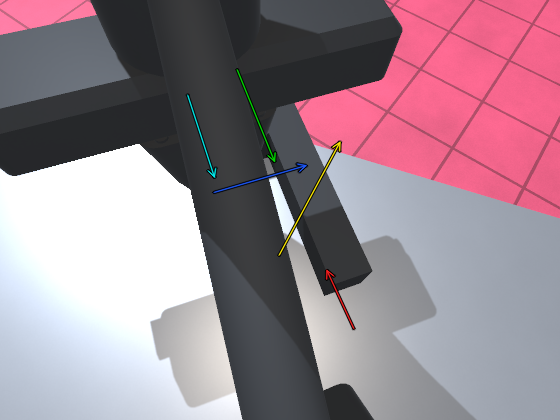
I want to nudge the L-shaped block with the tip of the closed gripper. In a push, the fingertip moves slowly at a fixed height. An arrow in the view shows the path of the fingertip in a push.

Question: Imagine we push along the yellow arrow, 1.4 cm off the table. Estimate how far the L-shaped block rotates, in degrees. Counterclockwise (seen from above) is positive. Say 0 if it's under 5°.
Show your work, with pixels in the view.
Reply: The push goes from (279, 255) to (339, 142).
In the view, it goes mostly up.
The center of mass is at (282, 175).
The push's line passes right of the center of mass.
Pushing up, right of the center of mass, turns it counterclockwise.
Answer: 56
